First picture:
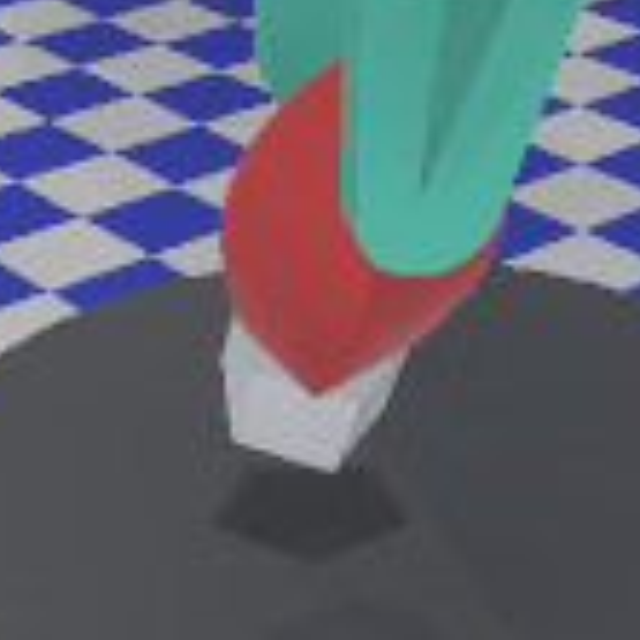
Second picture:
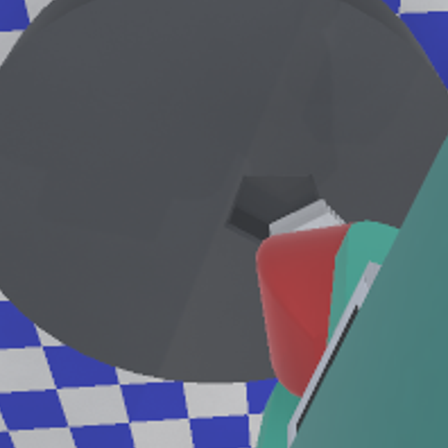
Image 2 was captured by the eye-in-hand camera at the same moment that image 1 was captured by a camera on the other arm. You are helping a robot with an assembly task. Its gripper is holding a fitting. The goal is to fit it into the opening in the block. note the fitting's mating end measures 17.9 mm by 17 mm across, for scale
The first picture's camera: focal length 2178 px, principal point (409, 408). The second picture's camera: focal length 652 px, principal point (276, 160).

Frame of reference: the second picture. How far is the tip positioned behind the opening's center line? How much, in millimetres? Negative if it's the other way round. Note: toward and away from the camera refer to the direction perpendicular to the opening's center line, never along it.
-4.0
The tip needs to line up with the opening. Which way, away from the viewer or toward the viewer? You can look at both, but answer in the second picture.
Away
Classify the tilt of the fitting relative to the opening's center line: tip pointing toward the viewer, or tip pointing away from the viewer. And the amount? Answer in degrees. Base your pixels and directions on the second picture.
Away, 24°
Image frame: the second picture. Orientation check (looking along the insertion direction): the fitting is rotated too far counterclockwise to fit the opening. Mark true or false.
True
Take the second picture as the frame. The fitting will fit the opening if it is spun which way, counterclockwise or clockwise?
clockwise
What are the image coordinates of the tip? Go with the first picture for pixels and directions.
(295, 406)
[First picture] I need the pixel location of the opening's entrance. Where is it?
(313, 504)
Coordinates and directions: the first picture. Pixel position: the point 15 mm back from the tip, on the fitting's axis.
(330, 309)
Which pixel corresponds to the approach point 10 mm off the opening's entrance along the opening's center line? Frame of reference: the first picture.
(311, 425)
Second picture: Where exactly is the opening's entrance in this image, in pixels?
(277, 211)
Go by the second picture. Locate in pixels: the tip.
(312, 245)
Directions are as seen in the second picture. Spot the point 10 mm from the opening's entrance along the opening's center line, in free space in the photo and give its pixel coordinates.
(280, 242)
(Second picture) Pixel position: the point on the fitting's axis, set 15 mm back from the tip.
(322, 271)
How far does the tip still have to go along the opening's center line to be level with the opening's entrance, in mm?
16.5 mm
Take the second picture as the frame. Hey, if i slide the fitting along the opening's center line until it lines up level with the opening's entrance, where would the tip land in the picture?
(303, 193)
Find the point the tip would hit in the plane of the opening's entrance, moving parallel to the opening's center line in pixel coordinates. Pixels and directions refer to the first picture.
(299, 539)
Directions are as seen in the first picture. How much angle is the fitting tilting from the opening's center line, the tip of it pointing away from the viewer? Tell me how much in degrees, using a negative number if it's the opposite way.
19
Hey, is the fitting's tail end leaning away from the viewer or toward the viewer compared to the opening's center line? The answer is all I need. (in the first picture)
Toward
